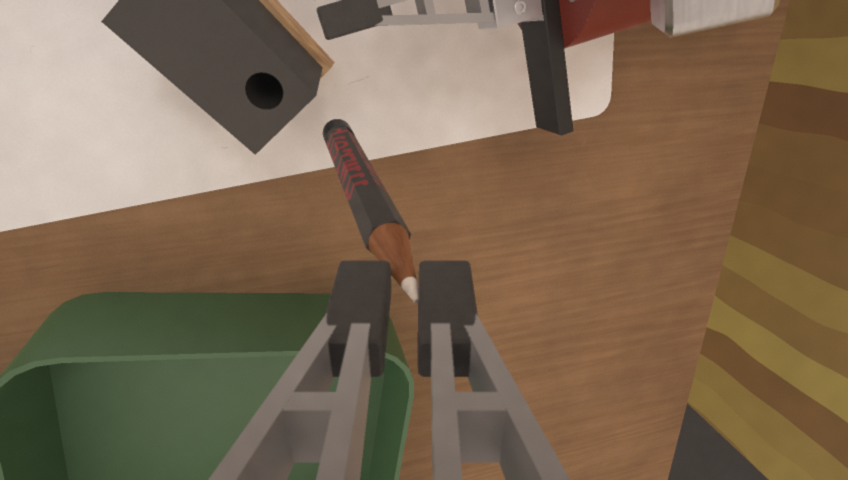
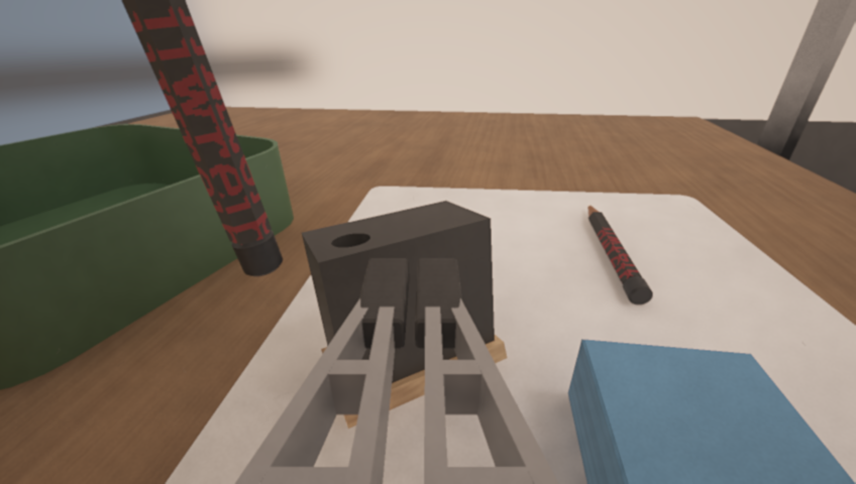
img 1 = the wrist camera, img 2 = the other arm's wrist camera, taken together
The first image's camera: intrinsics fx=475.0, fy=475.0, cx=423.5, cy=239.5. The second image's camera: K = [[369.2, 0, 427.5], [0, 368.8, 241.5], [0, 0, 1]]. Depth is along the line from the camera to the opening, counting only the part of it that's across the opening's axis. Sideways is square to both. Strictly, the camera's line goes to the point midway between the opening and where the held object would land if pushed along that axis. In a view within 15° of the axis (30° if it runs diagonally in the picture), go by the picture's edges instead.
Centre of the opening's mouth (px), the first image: (264, 91)
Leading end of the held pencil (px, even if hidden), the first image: (336, 132)
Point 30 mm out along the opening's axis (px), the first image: (248, 116)
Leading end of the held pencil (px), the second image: (264, 267)
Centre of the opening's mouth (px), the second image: (351, 240)
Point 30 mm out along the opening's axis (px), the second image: (333, 142)
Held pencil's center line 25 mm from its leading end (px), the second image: (228, 180)
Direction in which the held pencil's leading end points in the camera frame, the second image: [0.12, 0.86, 0.50]
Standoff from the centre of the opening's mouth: 0.9 mm
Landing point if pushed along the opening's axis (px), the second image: (265, 270)
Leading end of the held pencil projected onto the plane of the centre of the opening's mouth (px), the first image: (336, 131)
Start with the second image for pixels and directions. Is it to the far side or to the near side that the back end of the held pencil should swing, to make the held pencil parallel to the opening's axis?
Far side
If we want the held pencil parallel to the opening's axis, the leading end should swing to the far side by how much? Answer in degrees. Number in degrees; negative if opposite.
-8
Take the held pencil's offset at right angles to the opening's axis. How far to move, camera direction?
10.2 mm away from the camera.
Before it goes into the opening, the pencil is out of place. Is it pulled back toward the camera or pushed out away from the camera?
Pulled back
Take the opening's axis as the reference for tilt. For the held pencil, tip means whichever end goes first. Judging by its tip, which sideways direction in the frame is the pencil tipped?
Right
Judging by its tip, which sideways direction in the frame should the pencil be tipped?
Left
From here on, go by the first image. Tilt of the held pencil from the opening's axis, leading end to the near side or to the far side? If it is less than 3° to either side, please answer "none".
Far side
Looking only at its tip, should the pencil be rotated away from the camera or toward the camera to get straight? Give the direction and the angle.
Toward the camera, 4°
